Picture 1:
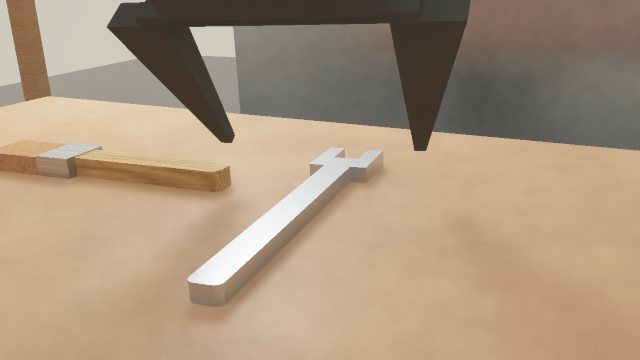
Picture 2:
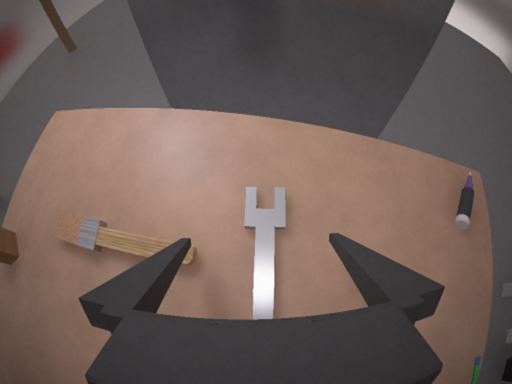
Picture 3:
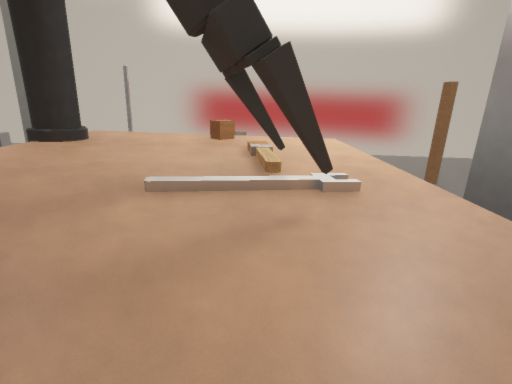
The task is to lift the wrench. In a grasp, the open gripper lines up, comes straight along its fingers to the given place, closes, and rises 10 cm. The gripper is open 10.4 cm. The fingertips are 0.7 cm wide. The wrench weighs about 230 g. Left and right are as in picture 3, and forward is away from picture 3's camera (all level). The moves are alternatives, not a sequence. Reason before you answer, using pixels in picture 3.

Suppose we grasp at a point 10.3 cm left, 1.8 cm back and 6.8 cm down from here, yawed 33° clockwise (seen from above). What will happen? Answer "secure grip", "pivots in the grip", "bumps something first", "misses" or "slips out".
Open fingertips: [146, 256] and [212, 212]
Their height above the table: -4.1 cm
Way in: a finger hits the table at [102, 201].
Answer: bumps something first

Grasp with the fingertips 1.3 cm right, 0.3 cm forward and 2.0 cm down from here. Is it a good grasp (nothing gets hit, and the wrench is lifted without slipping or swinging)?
Open fingertips: [294, 166] and [340, 195]
Their height above the table: 0.7 cm
Way in: clear.
The fingers overlap it by 0.5 cm from their tips.
Width at the pads: 3.3 cm
Once gripped, the pads press on it head-on.
Weight: about 230 g
Center of mass: [264, 182]
The pads can hold that.
Answer: Yes.

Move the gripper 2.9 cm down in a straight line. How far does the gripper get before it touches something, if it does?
Path of the gripper's tip: [300, 157] to [298, 188]
Height above the table: 2.6 cm to -0.2 cm
After 1.4 cm, a finger hits the paintbrush at [279, 162].
Answer: About 1.4 cm

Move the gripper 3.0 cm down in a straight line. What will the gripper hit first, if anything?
Path of the gripper's tip: [300, 157] to [298, 189]
Height above the table: 2.6 cm to -0.4 cm
After 1.3 cm, a finger hits the paintbrush at [279, 161].
Answer: The paintbrush

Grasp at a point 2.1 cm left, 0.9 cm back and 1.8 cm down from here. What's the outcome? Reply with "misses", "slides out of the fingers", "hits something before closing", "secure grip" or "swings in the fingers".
Open fingertips: [263, 166] and [298, 196]
Their height above the table: 0.8 cm
Way in: clear.
The fingers overlap it by 0.3 cm from their tips.
Width at the pads: 1.5 cm
Once gripped, the pads press on it about 5° from head-on.
Weight: about 230 g
Center of mass: [264, 182]
The pads can hold that.
Answer: secure grip
